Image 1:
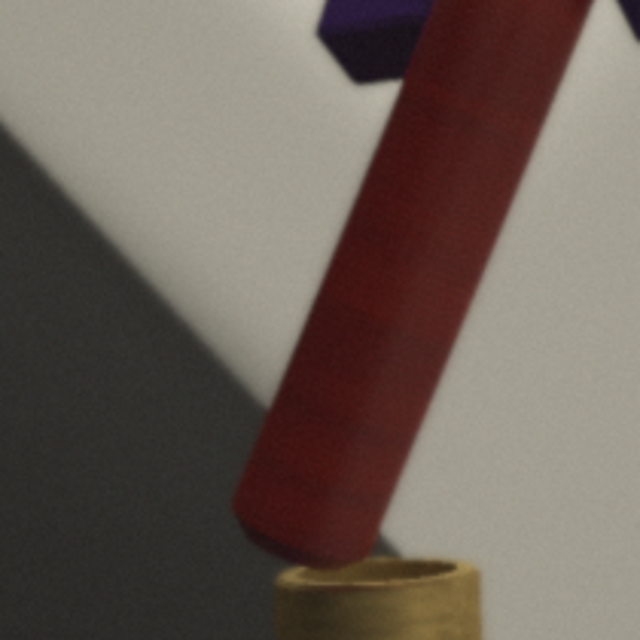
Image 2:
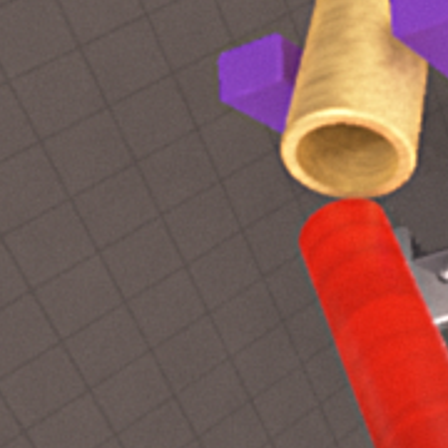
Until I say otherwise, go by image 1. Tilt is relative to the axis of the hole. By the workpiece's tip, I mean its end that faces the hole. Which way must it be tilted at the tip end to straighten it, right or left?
right

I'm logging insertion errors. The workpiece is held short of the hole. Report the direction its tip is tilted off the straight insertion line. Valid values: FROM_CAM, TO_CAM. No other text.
FROM_CAM

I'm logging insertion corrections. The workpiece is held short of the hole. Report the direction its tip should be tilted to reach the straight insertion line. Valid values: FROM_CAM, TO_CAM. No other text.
TO_CAM

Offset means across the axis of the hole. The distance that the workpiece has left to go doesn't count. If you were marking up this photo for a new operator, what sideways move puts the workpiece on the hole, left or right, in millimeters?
Right, 6.3 mm

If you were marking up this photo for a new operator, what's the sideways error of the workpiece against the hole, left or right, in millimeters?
Left, 6.3 mm

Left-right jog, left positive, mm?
-6.3 mm

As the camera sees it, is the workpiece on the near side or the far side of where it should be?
the near side

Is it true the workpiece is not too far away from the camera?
Yes
